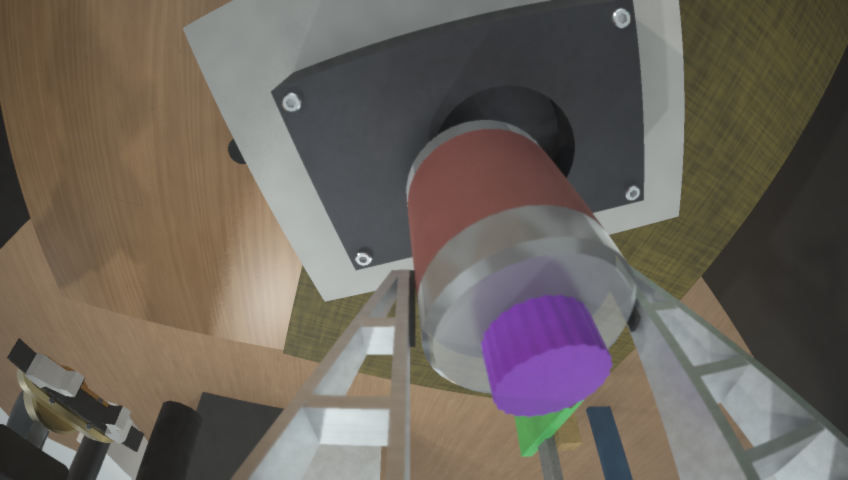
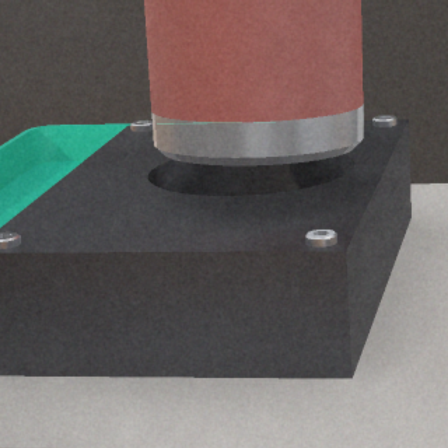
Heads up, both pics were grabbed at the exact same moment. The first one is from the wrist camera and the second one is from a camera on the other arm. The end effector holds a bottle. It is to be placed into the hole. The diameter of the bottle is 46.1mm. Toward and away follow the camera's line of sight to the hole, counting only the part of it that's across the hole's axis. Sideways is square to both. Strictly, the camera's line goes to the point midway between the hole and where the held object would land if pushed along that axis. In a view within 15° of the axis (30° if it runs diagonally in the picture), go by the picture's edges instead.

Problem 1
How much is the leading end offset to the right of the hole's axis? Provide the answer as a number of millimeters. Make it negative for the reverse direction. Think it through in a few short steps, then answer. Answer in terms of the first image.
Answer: Leading end at (479, 186), hole at (506, 156)
Gap along the axis ≈ 7.3 mm
Pushed straight in, it lands at (476, 176)
Its miss has a component of 35.3 px left
Scale that way ≈ 3.02 px/mm
Offset = 35.3 / 3.02 = 11.7 mm
=> -11.7
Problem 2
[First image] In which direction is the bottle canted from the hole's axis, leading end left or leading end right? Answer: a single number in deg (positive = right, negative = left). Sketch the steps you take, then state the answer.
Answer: Leading end at (479, 186)
50 mm back along its center line: (522, 296)
If it were straight, that would be at (507, 298)
The difference has a component of 14.2 px right
At about 4.53 px/mm, that's 14.2 / 4.53 = 3.1 mm
Its tail end leans asin(3.1 / 50) = 4° that way, so its leading end points left
=> -4
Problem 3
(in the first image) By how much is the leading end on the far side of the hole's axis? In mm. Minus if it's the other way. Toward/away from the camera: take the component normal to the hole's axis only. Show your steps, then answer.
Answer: The first image: leading end at (479, 186), hole at (506, 156)
The second image: leading end at (259, 148), hole at (251, 169)
Let g be the gap along the axis, d the offset away from the first image's camera, and s the offset to the right in the first image
s ≈ -11.7 mm
In the first image it looks 5.2 mm out along the axis: 0.46 g + 0.89 d + 0.08 s = 5.2
In the second image it looks 4.3 mm out along the axis: 0.97 g - 0.02 d + 0.23 s = 4.3
Solving: g = 7.3 mm, d = 3.1 mm
=> 3.1
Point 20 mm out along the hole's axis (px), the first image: (519, 185)
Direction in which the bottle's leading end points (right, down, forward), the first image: [-0.08, -0.59, 0.81]
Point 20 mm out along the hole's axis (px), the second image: (244, 81)
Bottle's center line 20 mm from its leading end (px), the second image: (255, 56)
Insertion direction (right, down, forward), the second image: [0.05, 0.92, 0.39]
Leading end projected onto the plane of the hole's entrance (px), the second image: (261, 181)
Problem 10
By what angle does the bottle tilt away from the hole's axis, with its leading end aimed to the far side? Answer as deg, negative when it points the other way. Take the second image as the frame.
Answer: -3
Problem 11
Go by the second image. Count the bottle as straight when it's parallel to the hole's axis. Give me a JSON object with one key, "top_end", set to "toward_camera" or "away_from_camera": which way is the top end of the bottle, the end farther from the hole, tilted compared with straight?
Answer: {"top_end": "away_from_camera"}
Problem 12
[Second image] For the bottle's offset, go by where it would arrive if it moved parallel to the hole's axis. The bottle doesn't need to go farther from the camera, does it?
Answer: Yes, it does.
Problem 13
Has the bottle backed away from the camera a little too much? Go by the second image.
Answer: No
